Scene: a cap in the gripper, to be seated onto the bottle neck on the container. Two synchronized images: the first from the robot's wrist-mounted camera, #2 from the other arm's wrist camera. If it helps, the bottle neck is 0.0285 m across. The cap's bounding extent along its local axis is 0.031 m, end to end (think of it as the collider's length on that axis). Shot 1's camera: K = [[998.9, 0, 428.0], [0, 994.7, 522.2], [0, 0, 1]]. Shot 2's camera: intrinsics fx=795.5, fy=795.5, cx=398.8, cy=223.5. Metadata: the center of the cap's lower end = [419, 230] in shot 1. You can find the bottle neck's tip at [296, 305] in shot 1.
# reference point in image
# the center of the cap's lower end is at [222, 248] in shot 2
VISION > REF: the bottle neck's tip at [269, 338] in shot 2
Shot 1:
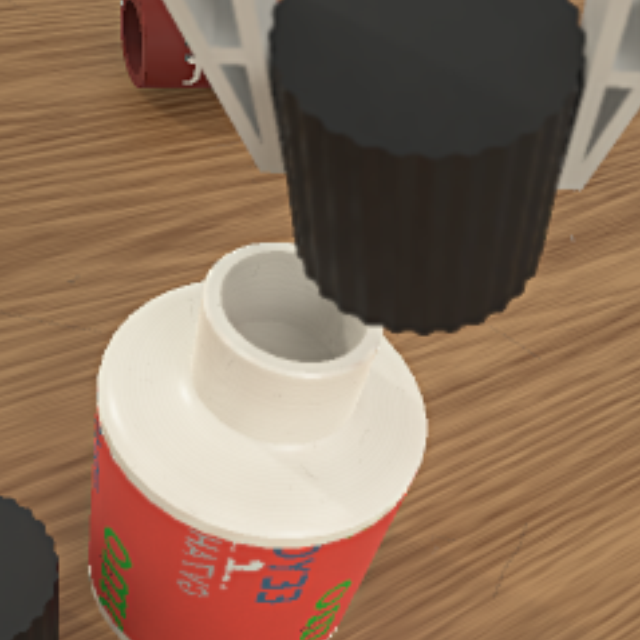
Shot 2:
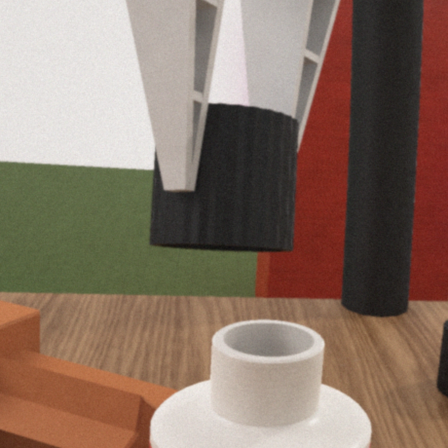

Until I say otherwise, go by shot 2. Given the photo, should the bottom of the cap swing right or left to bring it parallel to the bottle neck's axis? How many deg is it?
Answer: Left, 0.6°

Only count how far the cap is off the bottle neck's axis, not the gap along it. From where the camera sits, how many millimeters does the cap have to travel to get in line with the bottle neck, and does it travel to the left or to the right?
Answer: 12.7 mm, to the right

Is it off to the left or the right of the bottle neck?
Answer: left

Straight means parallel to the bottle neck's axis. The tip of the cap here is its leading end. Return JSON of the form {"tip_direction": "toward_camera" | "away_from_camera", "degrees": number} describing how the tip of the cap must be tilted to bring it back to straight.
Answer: {"tip_direction": "away_from_camera", "degrees": 18.3}

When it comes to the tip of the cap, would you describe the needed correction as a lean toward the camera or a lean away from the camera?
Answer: Away

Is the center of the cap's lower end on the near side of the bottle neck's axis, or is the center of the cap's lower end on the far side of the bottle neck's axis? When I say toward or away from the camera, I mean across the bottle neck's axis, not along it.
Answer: Near side
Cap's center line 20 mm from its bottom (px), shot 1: [424, 117]
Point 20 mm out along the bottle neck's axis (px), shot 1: [323, 205]
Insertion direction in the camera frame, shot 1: [-0.30, 0.53, 0.80]
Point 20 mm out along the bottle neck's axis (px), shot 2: [274, 264]
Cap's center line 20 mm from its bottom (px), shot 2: [226, 165]
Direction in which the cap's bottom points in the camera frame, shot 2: [-0.03, 1.00, -0.09]
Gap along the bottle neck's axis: 25.4 mm
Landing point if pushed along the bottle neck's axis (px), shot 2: [217, 347]
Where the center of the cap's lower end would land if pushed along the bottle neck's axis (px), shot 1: [371, 354]

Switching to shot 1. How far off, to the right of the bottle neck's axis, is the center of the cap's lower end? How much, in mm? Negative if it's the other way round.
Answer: 13.4

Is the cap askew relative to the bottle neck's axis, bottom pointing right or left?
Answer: Right

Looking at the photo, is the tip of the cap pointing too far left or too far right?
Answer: It's pointing too far right.
